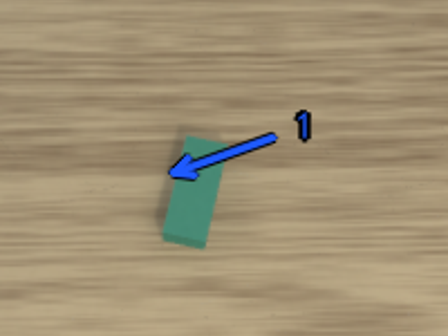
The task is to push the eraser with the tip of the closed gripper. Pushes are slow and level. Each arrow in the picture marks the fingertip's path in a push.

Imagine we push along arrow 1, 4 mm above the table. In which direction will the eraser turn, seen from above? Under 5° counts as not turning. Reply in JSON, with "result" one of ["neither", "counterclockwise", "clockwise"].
{"result": "counterclockwise"}
